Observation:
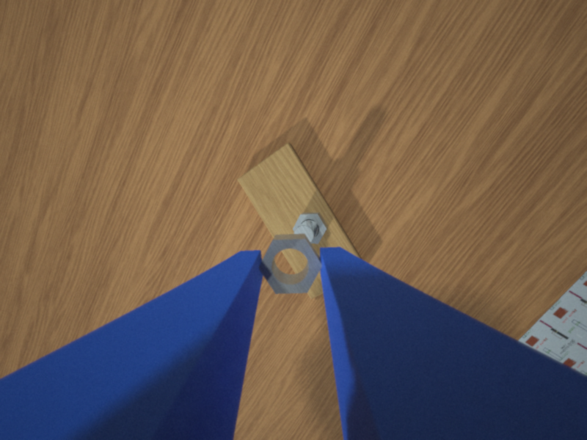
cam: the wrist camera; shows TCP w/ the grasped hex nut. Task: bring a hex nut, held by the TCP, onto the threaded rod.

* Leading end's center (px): [291, 258]
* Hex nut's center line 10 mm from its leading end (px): [290, 266]
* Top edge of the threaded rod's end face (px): [303, 225]
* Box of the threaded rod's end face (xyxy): [293, 225, 313, 245]
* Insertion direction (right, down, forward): [0.22, -0.14, 0.97]
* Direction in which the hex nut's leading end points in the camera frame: [0.03, -0.12, 0.99]
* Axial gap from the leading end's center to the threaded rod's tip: 44.3 mm
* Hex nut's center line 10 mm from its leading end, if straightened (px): [284, 266]
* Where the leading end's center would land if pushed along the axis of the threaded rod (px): [309, 235]
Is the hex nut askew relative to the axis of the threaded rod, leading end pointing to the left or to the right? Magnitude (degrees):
11° left
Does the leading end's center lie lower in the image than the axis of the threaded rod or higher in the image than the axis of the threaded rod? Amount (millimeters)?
0.1 mm lower
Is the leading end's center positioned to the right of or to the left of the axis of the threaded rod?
Right
